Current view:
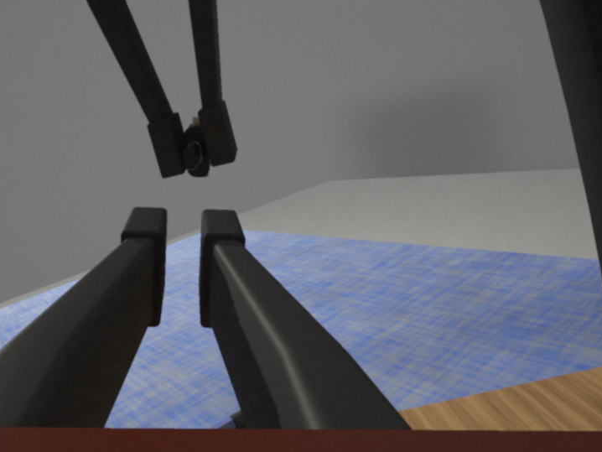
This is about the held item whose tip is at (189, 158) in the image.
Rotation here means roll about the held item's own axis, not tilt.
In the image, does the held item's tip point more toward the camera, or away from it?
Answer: Toward

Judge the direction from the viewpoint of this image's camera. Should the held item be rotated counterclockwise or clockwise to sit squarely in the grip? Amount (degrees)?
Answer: 10° counterclockwise

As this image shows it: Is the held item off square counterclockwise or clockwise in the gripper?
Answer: Clockwise
